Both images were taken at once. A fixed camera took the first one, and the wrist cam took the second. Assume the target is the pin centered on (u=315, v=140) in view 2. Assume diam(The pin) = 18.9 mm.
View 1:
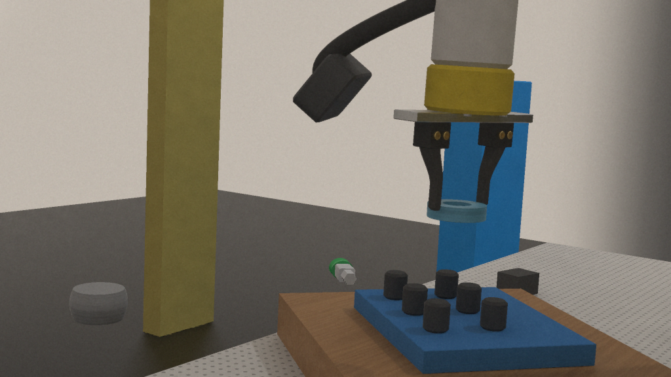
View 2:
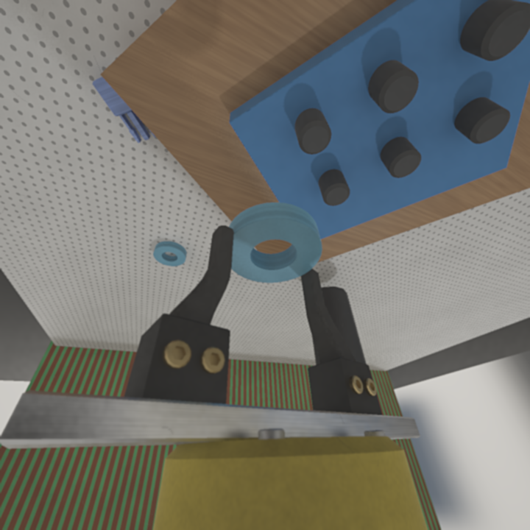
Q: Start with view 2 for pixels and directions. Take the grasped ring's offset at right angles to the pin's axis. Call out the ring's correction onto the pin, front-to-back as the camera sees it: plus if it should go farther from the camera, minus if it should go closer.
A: -3.1 mm
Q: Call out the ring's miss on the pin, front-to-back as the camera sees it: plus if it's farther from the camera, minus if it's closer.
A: +3.1 mm
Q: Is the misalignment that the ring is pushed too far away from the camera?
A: Yes
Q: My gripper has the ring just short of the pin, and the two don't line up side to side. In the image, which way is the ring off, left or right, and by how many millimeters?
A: Left, 30.6 mm
